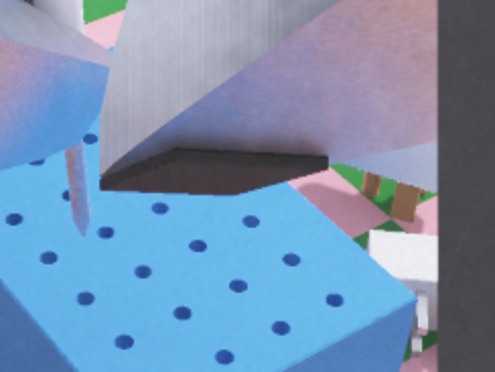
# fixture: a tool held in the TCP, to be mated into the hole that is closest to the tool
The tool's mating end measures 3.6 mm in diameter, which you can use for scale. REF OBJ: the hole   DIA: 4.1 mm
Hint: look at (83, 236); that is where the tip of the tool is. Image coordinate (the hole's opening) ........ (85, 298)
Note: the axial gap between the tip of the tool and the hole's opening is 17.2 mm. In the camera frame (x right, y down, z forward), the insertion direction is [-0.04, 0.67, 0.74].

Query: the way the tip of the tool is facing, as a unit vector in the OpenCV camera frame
[0.00, 0.58, 0.82]
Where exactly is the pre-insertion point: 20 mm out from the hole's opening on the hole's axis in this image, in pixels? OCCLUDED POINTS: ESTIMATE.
(83, 228)
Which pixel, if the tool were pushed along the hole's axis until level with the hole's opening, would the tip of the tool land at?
(84, 295)
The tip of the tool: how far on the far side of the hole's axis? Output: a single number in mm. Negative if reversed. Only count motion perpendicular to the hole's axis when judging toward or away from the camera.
0.8
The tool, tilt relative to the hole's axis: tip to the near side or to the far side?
Far side
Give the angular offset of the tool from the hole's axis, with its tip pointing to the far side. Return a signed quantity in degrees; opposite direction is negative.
7
